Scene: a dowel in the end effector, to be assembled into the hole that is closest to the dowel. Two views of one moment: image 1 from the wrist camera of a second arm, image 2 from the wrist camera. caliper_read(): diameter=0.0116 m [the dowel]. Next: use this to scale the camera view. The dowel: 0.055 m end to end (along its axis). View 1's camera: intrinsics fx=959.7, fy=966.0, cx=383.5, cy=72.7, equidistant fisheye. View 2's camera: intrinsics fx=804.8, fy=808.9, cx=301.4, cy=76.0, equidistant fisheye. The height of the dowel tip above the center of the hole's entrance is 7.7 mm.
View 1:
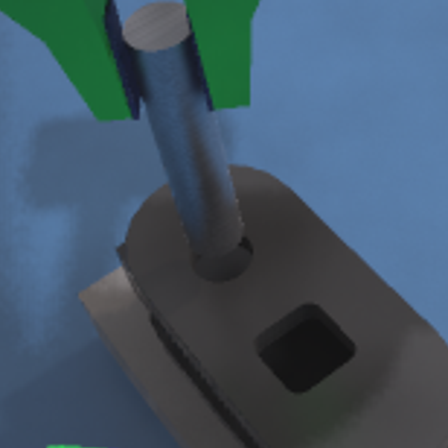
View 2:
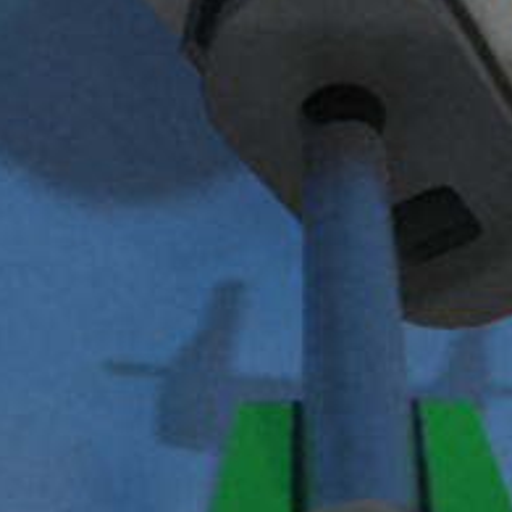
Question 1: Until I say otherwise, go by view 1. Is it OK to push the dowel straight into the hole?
Yes. It's lined up and straight, so guide it straight in.
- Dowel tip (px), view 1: [214, 232]
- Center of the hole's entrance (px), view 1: [221, 254]
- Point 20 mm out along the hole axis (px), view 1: [203, 194]
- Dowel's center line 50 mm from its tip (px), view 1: [164, 49]
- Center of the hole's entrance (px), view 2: [341, 118]
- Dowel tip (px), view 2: [343, 152]
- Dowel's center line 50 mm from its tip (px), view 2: [359, 477]
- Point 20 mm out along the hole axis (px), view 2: [346, 213]
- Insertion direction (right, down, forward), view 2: [0.00, -0.58, 0.82]
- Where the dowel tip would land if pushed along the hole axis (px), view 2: [341, 118]
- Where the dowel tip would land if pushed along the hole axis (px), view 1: [221, 254]
